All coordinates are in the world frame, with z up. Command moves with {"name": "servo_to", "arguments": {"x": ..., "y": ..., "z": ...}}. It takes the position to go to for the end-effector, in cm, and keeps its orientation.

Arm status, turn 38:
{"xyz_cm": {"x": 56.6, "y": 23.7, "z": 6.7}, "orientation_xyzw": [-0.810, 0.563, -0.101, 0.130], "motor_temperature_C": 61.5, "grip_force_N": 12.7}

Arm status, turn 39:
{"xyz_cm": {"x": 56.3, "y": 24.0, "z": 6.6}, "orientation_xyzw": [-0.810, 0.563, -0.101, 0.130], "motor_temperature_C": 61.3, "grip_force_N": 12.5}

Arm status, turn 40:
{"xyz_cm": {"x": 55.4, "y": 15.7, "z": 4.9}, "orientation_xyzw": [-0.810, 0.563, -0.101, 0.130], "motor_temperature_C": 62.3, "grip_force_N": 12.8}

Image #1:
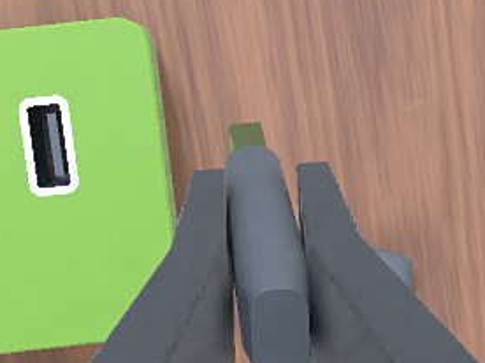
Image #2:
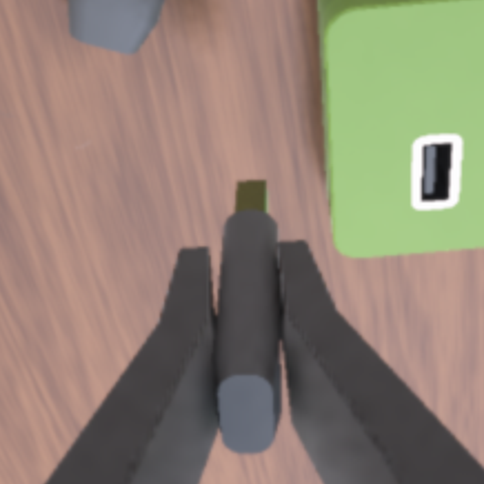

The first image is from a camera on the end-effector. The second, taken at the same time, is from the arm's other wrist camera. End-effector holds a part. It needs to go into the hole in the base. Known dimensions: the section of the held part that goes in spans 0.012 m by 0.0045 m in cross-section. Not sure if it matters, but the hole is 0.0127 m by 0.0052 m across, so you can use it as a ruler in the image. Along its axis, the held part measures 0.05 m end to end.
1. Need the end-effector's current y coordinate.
15.7 cm
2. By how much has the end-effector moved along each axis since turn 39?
{"x": -0.9, "y": -8.3, "z": -1.7}
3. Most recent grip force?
12.8 N
